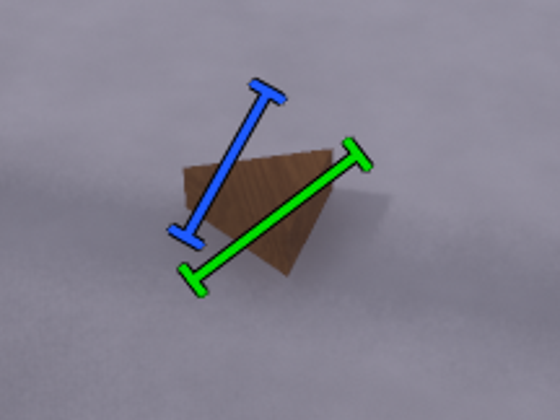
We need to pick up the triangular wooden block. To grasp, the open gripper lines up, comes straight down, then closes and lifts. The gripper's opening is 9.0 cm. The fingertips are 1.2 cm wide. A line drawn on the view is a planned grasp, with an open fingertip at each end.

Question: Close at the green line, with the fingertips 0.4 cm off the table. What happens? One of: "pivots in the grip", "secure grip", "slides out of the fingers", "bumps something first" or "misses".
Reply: secure grip
